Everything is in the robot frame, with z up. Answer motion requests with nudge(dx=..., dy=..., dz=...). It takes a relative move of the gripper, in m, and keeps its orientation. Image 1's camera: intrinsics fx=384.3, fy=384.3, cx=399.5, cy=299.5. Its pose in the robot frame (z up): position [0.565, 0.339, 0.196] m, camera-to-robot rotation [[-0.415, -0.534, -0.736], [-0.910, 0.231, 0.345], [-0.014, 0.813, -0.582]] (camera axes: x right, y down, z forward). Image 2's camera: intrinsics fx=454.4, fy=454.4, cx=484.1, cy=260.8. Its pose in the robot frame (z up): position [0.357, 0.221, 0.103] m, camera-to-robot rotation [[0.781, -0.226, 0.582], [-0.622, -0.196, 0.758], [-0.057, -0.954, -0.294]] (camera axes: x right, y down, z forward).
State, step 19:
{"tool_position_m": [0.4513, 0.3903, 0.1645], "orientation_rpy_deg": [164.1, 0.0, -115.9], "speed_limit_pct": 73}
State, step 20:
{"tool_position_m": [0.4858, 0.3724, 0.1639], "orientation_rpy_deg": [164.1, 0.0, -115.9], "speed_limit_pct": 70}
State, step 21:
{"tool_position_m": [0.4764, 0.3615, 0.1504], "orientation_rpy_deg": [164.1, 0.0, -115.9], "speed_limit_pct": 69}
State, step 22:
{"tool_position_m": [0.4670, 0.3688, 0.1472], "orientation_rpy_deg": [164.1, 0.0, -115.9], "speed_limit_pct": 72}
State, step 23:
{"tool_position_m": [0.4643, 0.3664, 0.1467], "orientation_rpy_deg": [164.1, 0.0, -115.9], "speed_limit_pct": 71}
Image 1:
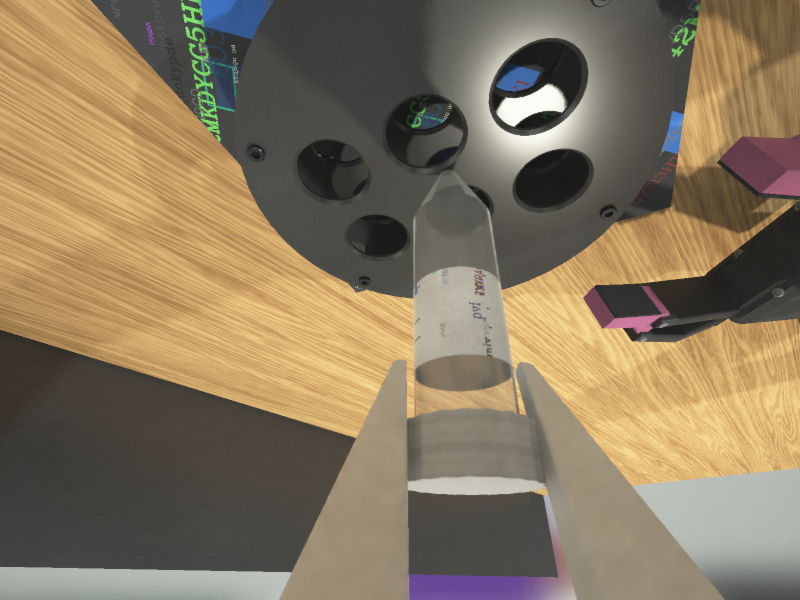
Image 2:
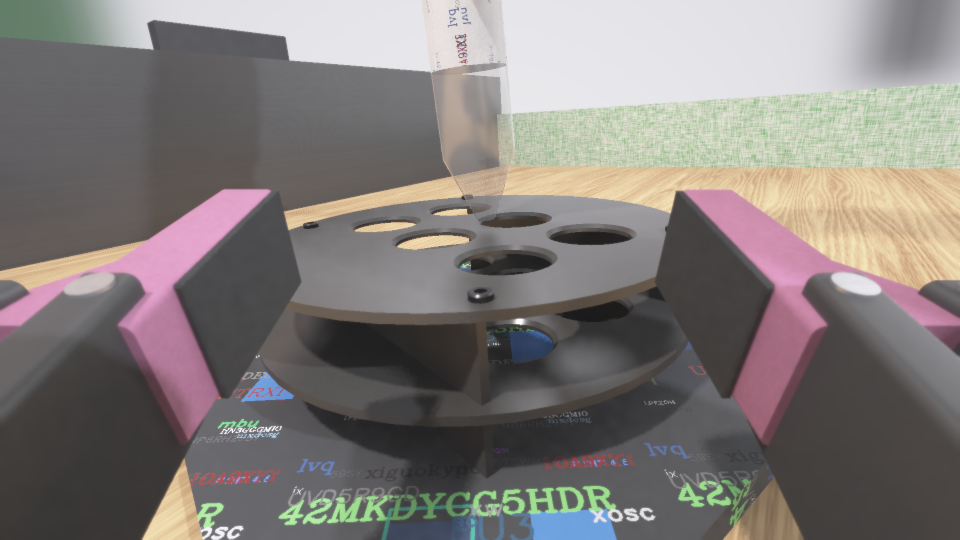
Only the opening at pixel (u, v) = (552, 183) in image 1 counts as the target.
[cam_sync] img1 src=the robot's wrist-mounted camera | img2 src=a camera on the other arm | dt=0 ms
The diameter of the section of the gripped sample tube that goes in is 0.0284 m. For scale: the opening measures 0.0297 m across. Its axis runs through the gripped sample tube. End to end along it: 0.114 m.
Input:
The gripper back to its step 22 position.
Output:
nudge(dx=0.0027, dy=0.0024, dz=0.0005)
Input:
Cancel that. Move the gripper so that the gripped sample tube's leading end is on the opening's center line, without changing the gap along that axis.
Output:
nudge(dx=-0.0234, dy=-0.0383, dz=0.0000)
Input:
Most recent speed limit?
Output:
71%
